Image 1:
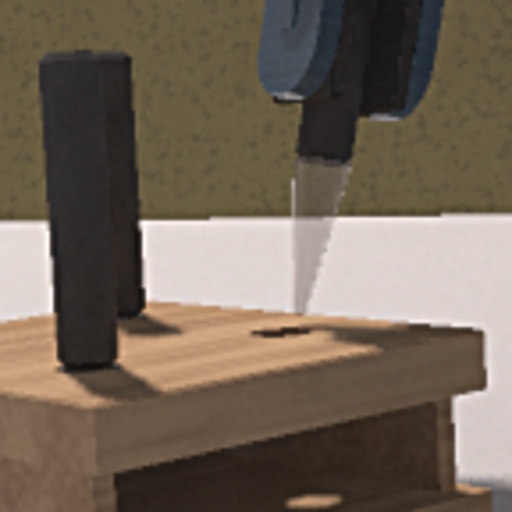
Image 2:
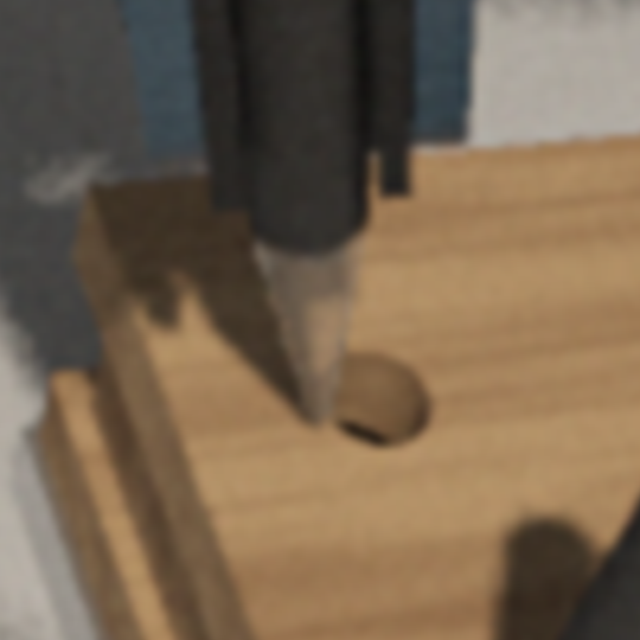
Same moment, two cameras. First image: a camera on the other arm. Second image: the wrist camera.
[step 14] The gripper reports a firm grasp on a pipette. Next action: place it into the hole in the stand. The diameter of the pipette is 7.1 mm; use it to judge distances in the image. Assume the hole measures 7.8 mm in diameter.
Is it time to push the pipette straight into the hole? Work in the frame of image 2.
No. Tilt the pipette's tail end 13° to the right and 9° further from the camera, pivoting on its bottom. Move the pipette 3.1 mm to the right and 4.4 mm further from the camera. Then slide it straight in.

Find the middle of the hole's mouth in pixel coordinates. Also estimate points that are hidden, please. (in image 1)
(280, 332)

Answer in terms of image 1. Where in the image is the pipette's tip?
(299, 315)

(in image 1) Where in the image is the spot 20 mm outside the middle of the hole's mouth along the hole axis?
(271, 171)

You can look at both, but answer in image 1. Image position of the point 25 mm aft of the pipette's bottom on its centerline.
(329, 120)

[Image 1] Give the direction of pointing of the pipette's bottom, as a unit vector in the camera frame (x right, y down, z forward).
[-0.16, 0.99, -0.05]

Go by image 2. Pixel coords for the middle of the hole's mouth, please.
(376, 399)

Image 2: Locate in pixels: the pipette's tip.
(319, 416)

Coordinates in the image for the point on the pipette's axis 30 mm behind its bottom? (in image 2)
(302, 81)

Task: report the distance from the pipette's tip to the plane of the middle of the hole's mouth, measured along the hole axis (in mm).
1.4 mm

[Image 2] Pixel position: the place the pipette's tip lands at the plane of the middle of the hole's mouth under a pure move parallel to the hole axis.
(315, 429)

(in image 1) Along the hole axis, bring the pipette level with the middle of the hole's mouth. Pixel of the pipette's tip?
(299, 326)

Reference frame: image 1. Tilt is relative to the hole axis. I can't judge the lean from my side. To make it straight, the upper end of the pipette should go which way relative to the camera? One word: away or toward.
toward

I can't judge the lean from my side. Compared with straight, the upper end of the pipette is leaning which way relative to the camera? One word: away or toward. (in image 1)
away

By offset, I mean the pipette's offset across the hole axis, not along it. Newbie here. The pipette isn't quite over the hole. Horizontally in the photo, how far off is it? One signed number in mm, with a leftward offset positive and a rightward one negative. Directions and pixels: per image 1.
-2.4 mm

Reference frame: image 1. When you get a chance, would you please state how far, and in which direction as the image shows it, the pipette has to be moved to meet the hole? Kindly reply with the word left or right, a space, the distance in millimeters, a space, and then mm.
left 2.4 mm
